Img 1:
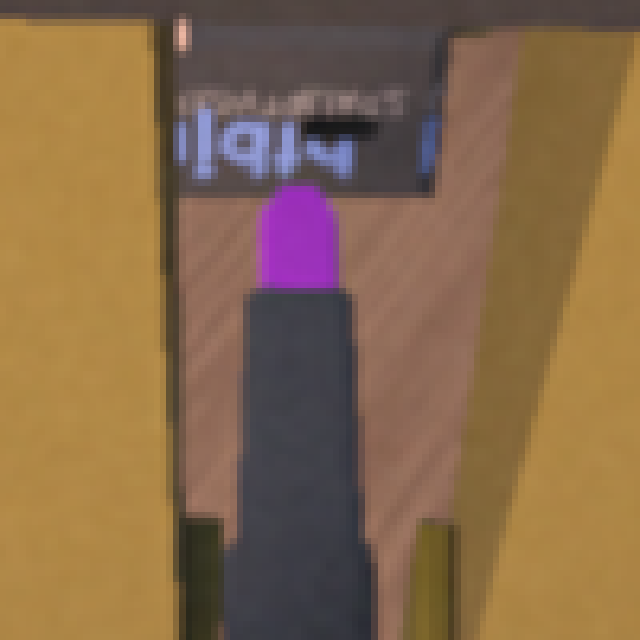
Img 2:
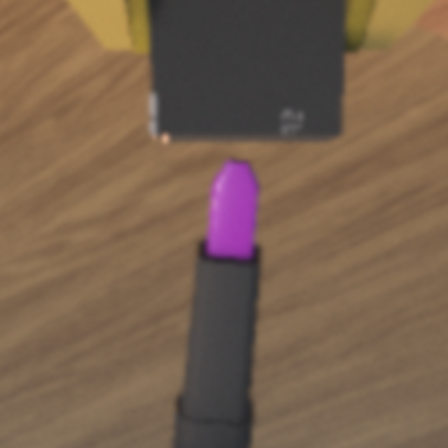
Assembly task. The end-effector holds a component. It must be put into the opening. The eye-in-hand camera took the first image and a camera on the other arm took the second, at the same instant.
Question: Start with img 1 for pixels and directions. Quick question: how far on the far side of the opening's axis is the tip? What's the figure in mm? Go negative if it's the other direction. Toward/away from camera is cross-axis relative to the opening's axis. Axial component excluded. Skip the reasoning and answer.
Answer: 0
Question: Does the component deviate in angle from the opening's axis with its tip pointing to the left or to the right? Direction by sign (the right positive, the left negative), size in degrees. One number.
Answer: 5
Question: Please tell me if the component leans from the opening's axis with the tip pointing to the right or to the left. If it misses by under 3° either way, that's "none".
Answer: right
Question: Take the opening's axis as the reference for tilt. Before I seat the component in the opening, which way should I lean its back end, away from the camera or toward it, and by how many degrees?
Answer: Toward the camera, by 3 degrees.
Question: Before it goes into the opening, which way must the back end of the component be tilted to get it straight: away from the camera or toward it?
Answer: The back end must be tilted 3° toward the camera.
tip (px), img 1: [298, 189]
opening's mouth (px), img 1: [339, 127]
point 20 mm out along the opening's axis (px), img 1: [368, 334]
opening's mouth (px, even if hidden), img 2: [268, 114]
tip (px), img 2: [238, 161]
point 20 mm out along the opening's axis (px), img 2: [266, 288]
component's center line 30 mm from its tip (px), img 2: [216, 398]
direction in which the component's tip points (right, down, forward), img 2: [0.07, -0.89, -0.45]
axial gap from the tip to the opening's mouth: 6 mm
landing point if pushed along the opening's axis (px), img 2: [238, 111]
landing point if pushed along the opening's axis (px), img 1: [292, 134]
